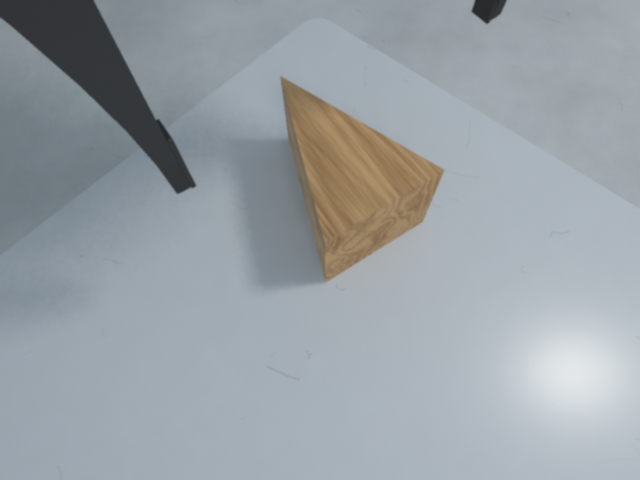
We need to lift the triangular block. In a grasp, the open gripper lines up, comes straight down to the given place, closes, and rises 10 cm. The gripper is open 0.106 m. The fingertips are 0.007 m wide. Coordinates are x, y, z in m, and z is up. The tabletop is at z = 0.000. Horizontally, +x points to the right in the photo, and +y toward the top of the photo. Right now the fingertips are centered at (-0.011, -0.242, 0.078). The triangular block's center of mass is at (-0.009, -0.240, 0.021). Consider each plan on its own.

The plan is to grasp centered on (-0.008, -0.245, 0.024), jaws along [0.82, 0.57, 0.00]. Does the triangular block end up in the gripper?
Yes

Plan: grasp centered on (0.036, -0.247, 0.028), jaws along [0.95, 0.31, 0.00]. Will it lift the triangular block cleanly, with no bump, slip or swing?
No.

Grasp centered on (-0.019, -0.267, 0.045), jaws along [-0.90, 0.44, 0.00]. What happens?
The fingers miss it, and close on air.

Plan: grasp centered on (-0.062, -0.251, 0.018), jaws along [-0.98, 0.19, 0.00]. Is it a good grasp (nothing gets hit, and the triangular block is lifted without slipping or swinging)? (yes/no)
no

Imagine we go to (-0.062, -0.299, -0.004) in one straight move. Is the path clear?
No.
